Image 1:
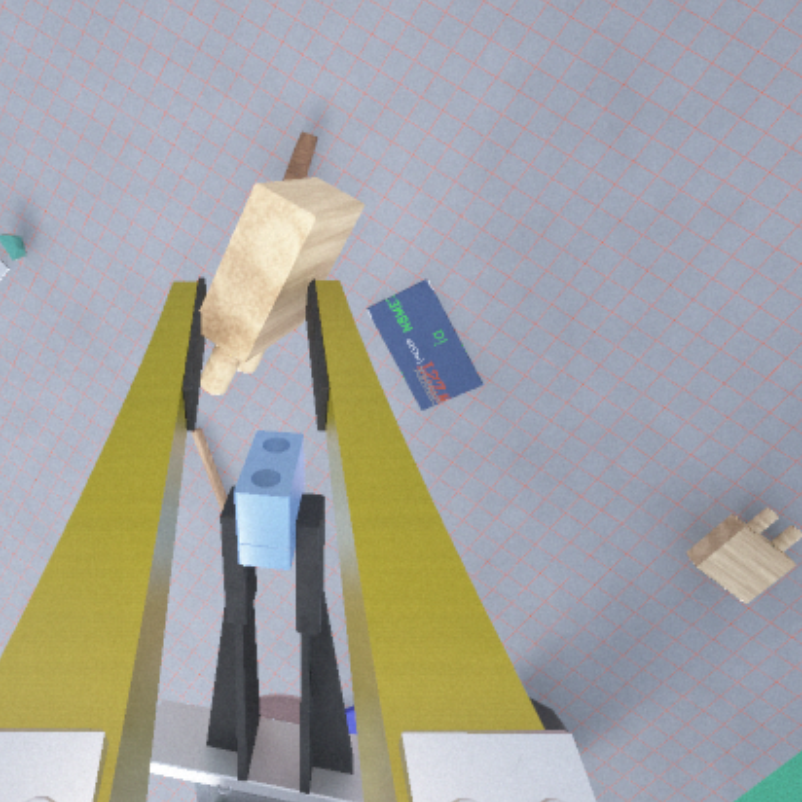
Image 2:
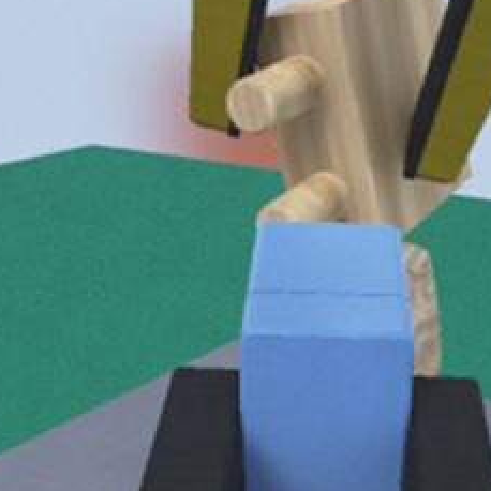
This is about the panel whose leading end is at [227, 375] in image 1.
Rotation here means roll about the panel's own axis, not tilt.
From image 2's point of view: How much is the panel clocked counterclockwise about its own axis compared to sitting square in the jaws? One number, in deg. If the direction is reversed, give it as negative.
28
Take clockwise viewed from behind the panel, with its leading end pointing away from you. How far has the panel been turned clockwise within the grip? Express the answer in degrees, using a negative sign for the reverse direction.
28
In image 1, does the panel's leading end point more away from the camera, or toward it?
away
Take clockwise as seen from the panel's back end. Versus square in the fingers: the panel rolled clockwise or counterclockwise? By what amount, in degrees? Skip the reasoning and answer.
clockwise, 28°
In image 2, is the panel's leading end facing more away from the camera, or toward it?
toward
